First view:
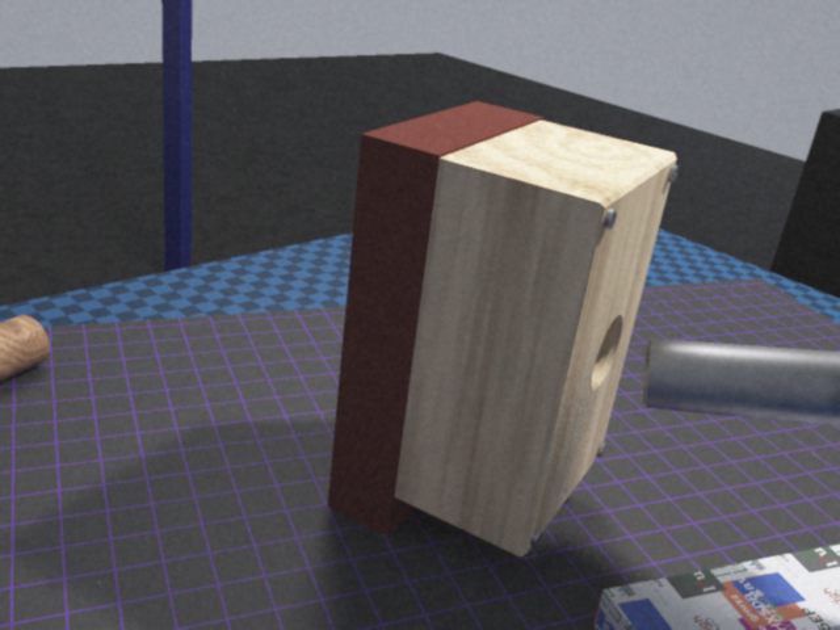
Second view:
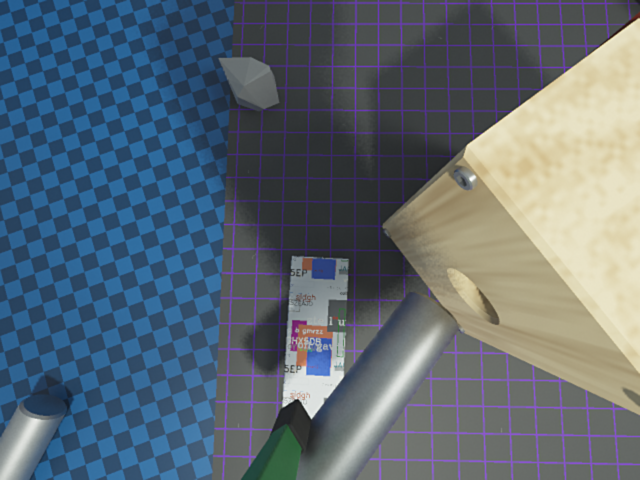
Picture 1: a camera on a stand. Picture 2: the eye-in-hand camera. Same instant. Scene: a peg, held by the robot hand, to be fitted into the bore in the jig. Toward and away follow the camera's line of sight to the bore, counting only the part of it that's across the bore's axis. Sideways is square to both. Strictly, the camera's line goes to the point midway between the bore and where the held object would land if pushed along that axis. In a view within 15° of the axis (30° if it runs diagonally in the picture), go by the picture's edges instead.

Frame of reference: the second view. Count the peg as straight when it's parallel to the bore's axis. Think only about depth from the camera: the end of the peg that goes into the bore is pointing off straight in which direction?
Away from the camera
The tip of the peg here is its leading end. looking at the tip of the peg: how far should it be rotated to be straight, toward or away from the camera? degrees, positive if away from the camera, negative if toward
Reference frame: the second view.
-7°
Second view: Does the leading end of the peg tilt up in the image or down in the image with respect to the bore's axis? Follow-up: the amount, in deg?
Up, 15°
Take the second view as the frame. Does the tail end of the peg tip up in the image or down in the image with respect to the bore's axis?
Down
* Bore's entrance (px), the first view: [607, 352]
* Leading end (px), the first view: [645, 372]
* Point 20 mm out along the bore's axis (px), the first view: [665, 372]
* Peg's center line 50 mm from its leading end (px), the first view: [812, 387]
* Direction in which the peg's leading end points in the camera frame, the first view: [-0.95, -0.07, 0.30]
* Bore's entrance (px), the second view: [471, 295]
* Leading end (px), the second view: [433, 308]
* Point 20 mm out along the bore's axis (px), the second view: [431, 327]
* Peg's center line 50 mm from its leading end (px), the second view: [352, 420]
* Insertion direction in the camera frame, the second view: [0.80, -0.59, 0.06]
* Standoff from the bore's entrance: 14.8 mm
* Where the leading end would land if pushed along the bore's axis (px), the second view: [463, 285]
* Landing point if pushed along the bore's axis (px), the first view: [602, 357]
